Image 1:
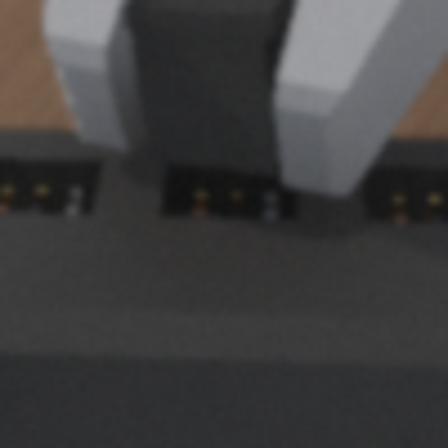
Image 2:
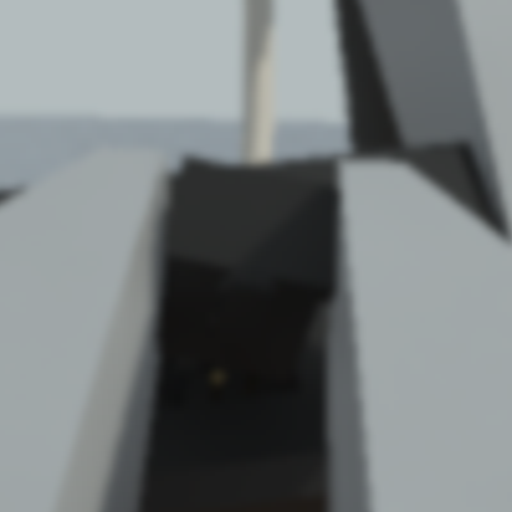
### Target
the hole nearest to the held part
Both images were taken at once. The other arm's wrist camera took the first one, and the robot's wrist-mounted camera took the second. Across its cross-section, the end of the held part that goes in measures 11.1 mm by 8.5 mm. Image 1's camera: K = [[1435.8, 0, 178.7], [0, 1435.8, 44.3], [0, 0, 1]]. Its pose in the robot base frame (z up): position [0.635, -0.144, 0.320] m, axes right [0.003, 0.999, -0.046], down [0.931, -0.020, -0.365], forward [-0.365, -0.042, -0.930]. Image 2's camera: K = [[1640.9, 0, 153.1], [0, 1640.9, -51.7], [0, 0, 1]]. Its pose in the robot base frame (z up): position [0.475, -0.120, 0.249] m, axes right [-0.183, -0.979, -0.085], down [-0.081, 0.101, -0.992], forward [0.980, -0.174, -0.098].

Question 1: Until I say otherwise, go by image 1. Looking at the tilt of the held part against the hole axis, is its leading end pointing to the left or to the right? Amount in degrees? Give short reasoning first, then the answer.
Leading end at (230, 143)
10 mm back along its center line: (217, 35)
If it were straight, that would be at (230, 35)
The difference has a component of 12.5 px to the left
At about 12.51 px/mm, that's 12.5 / 12.51 = 1.0 mm
Its back end leans asin(1.0 / 10) = 6° that way, so its leading end points to the right
So: Right, 6 degrees
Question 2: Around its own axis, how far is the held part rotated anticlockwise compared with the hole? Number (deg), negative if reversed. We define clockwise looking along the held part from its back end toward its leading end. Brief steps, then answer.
Across its leading end, its midline runs from (168, 137) to (293, 149)
Matched to the hole, that would run from (164, 148) to (296, 139)
So it's rolled about 18° clockwise
So: -18
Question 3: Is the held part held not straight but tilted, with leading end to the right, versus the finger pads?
Yes
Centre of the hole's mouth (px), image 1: (230, 189)
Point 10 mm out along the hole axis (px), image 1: (230, 85)
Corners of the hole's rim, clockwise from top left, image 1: (166, 161), (297, 164), (298, 220), (158, 216)
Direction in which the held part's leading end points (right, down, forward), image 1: [0.12, 0.89, 0.43]
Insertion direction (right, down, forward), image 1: [0.02, 0.90, 0.44]
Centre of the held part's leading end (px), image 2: (225, 322)
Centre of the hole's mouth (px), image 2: (221, 350)
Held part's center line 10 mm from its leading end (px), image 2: (248, 253)
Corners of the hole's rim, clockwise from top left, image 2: (144, 310), (278, 295), (301, 391), (161, 408)
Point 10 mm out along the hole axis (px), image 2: (230, 285)
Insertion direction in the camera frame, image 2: [-0.04, 0.68, 0.73]
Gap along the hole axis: 4.5 mm
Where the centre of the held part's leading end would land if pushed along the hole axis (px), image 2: (221, 350)
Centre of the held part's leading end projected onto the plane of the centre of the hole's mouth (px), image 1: (230, 189)
